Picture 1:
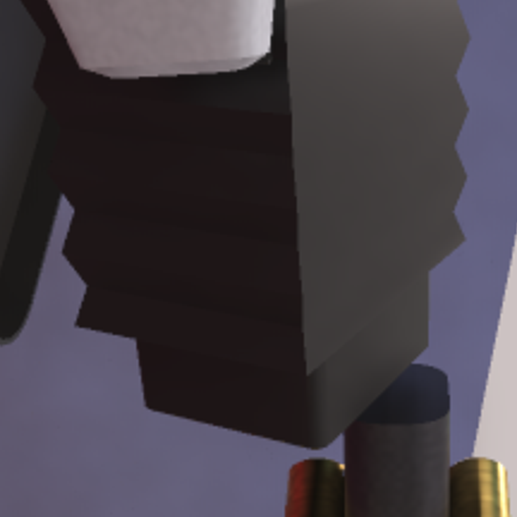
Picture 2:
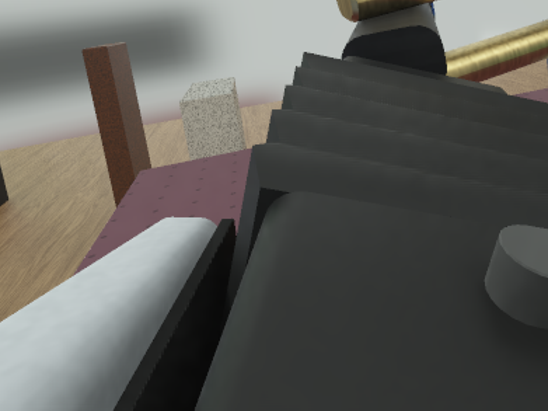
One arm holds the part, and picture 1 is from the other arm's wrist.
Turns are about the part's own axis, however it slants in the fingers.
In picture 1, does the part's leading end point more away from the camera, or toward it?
Away
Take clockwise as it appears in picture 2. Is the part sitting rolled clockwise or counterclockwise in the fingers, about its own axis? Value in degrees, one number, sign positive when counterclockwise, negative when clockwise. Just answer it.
-13
